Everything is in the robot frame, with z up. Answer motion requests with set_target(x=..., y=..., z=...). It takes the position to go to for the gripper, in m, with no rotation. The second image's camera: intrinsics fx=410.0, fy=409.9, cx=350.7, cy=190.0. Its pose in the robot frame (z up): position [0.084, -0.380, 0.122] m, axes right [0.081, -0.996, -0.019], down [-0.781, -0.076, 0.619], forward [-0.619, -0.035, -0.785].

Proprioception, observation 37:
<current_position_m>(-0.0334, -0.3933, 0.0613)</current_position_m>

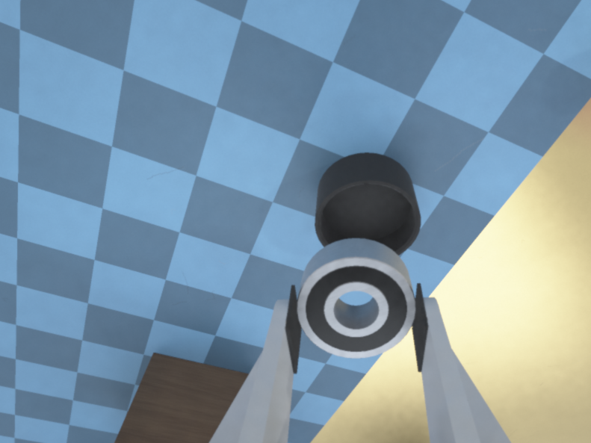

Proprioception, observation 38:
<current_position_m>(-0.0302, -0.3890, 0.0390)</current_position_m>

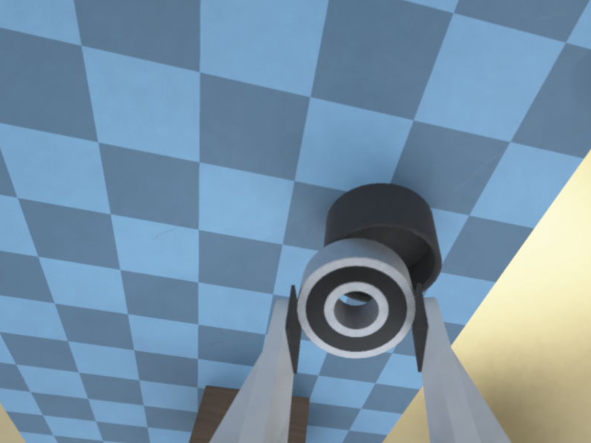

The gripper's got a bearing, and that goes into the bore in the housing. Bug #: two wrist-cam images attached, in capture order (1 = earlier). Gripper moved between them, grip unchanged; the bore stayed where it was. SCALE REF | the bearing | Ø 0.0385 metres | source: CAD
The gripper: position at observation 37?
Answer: (-0.0334, -0.3933, 0.0613)
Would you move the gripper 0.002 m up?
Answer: set_target(x=-0.0302, y=-0.3890, z=0.0410)
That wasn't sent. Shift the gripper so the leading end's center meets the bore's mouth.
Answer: set_target(x=-0.0270, y=-0.3980, z=0.0315)
